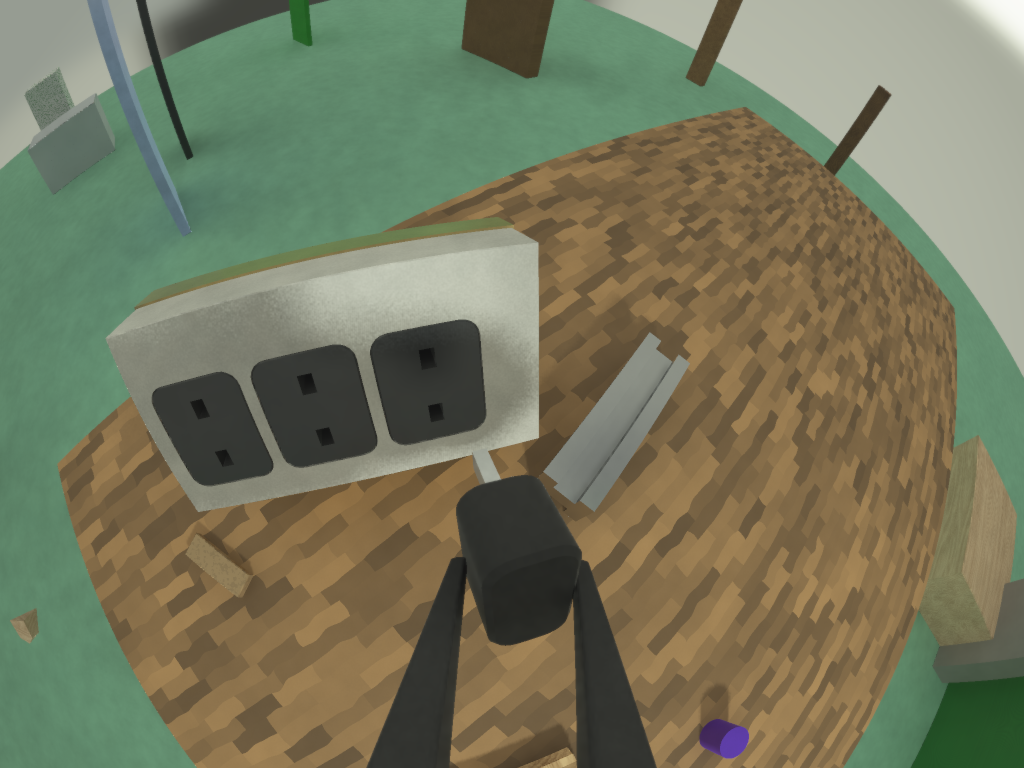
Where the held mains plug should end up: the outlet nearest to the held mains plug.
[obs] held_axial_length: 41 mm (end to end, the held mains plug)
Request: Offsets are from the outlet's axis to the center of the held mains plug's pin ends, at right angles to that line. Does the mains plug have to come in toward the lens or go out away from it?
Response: in

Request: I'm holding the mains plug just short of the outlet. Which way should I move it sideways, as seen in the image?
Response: Left.

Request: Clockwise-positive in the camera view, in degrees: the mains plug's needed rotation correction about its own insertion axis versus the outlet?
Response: -2°

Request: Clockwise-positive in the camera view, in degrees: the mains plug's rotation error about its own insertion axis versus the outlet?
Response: 2°

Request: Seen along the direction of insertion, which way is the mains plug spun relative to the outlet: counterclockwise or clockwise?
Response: It's spun clockwise.
